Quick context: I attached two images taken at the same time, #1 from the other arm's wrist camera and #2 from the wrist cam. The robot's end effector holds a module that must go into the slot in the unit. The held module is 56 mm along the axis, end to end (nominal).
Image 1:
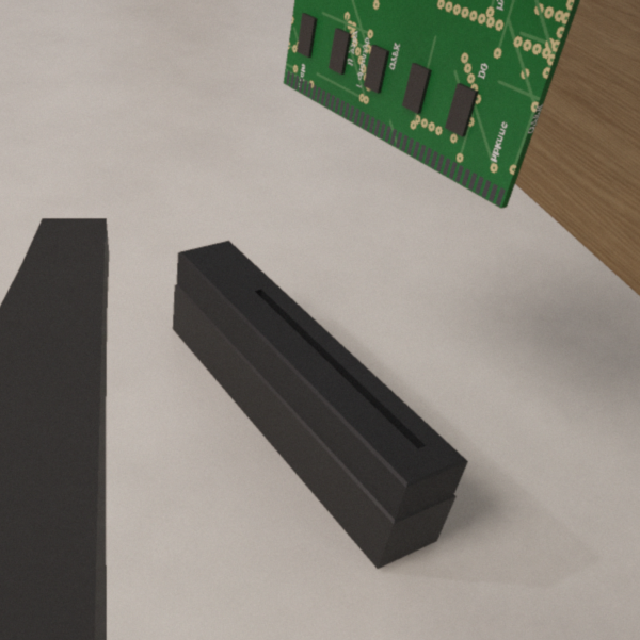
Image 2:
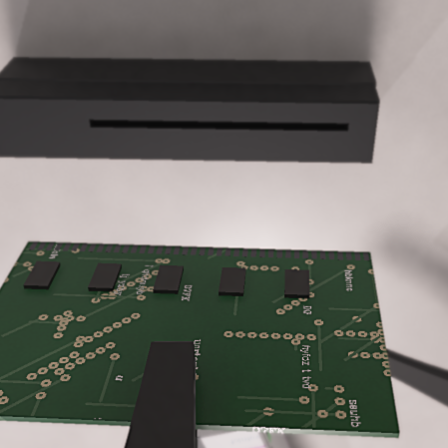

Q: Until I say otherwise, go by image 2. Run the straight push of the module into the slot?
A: Yes. It's lined up and straight, so slide it straight in.
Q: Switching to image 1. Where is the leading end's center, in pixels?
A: (379, 137)
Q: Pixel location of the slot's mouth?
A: (330, 359)
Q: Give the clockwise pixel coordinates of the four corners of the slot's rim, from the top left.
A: (255, 292), (262, 290), (424, 443), (416, 447)
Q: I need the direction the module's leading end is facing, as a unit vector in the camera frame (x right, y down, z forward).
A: [-0.06, 0.76, 0.65]
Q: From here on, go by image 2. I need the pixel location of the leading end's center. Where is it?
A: (197, 248)
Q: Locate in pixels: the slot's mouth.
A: (218, 125)
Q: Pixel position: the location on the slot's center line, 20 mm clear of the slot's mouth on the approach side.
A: (213, 154)
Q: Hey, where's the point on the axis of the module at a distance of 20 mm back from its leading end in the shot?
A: (186, 299)
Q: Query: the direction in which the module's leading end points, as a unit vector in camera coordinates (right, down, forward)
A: [0.06, -0.59, 0.80]
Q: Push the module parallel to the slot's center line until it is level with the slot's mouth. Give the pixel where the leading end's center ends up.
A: (217, 125)
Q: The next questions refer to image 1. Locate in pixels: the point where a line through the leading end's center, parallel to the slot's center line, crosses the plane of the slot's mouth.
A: (329, 359)
